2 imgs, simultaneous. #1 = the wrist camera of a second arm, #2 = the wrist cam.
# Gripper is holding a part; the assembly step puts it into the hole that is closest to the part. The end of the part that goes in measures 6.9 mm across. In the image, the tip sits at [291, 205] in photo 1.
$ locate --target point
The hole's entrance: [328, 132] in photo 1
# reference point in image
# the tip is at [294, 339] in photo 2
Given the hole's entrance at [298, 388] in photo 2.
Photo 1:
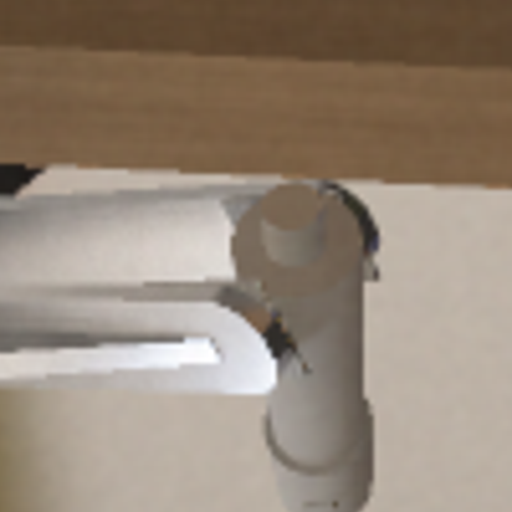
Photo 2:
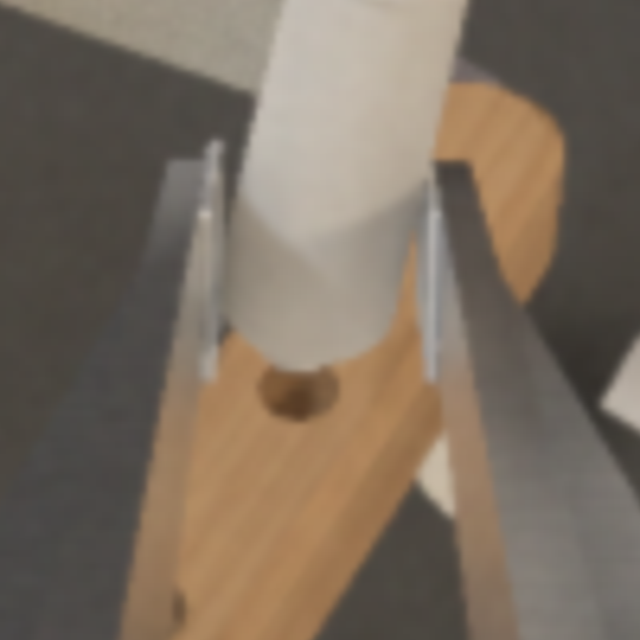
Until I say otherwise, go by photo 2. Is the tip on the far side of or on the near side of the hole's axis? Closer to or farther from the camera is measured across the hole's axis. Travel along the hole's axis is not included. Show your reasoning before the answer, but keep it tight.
Photo 2: tip at [294, 339], hole at [298, 388]
Photo 1: tip at [291, 205], hole at [328, 132]
Let g be the gap along the axis, d the offset away from photo 2's camera, and s the offset to the right in photo 2
s ≈ -0.3 mm
In photo 2 it looks 4.0 mm out along the axis: 0.6 g + 0.8 d = 4.0
In photo 1 it looks -3.7 mm across the axis (right is positive): 0.86 d + 0.51 s = -3.7
Solving: g = 12.2 mm, d = -4.1 mm
Answer: near side

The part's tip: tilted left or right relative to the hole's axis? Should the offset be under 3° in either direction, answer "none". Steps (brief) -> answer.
Tip at [294, 339]
30 mm back along its center line: [355, 87]
If it were straight, that would be at [291, 86]
The difference has a component of 64.0 px right
At about 13.7 px/mm, that's 64.0 / 13.7 = 4.7 mm
Its rear end leans asin(4.7 / 30) = 9° that way, so its tip points left
Answer: left
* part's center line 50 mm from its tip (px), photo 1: [320, 440]
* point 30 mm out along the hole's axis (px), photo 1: [320, 331]
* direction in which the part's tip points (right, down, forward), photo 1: [-0.06, -0.75, -0.66]
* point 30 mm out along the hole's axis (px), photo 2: [296, 157]
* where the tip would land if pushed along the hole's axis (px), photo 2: [295, 425]
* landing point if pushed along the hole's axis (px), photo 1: [292, 119]
